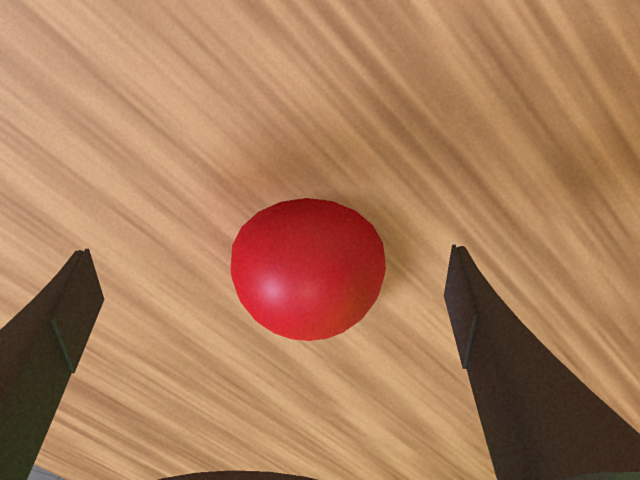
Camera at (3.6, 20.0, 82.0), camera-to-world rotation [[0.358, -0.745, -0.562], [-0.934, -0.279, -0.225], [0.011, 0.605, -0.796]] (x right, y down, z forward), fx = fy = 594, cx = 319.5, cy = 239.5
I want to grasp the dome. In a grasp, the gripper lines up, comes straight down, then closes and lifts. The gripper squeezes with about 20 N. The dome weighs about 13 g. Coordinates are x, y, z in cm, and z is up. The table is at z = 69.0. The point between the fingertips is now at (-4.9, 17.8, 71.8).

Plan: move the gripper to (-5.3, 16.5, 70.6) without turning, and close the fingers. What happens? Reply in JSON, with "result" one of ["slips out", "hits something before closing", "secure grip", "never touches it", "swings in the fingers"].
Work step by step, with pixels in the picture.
Open fingertips: (162, 266) and (477, 263)
Their height above the table: 1.6 cm
Way in: clear.
The fingers overlap it by 0.6 cm from their tips.
They meet a corner or a slope.
That's too steep for friction to hold.
Answer: {"result": "slips out"}

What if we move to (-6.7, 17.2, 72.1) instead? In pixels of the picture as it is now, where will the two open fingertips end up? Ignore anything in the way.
(109, 340) and (437, 337)
